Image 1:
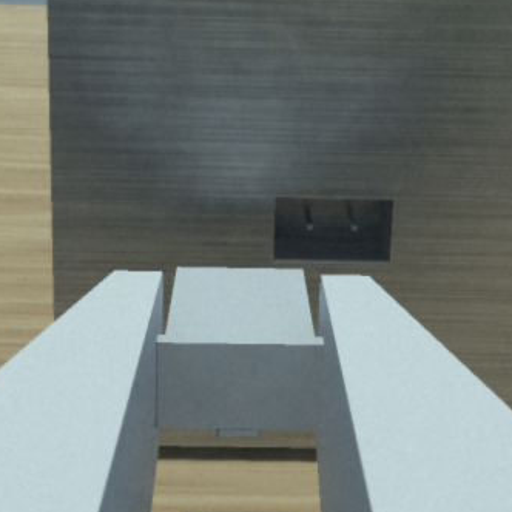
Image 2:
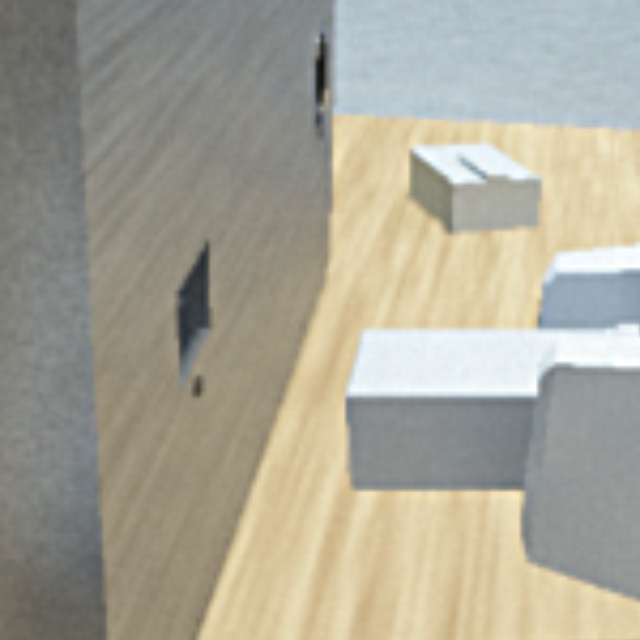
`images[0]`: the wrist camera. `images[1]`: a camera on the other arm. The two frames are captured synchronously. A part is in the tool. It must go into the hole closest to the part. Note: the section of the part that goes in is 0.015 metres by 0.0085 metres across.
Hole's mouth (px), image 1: (332, 231)
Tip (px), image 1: (239, 301)
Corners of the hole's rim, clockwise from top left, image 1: (275, 197), (393, 199), (389, 264), (273, 262)
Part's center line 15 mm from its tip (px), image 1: (239, 349)
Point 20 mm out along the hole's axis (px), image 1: (345, 290)
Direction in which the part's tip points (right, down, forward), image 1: [-0.03, -0.19, 0.98]
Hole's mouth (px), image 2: (194, 312)
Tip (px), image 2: (355, 407)
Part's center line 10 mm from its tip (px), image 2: (472, 407)
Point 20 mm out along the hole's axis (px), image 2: (410, 325)
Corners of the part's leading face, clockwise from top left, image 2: (362, 330), (365, 418), (349, 489), (345, 395)
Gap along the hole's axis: 16 mm
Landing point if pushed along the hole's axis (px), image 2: (169, 395)
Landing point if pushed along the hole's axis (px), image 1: (240, 251)

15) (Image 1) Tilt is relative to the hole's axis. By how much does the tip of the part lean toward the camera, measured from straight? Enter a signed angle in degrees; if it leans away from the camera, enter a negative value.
-4°

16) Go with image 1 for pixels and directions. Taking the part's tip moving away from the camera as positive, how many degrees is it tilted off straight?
4°

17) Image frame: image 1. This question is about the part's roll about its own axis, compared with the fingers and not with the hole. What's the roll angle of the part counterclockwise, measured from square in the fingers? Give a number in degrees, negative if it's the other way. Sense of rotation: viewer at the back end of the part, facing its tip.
0

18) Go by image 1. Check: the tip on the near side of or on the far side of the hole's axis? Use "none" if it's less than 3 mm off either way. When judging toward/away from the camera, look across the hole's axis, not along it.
none

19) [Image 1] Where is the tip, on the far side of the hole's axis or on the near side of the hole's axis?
Far side

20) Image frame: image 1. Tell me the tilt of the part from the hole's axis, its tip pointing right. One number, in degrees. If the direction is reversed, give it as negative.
-1

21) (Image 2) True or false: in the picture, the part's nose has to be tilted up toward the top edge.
True

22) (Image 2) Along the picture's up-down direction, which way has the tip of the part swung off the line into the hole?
Downward
